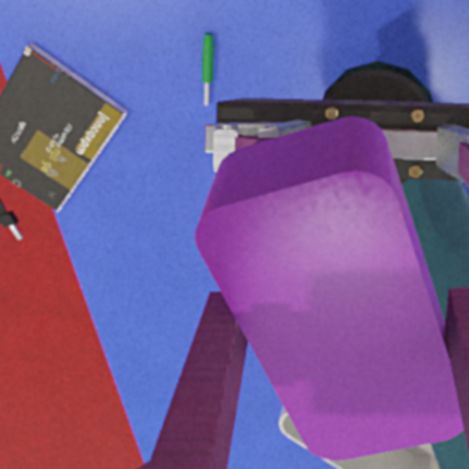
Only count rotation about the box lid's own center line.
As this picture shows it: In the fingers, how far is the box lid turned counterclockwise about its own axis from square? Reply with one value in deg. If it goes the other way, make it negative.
17

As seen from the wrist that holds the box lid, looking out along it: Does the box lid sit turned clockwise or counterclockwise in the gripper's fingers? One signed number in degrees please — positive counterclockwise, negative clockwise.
17
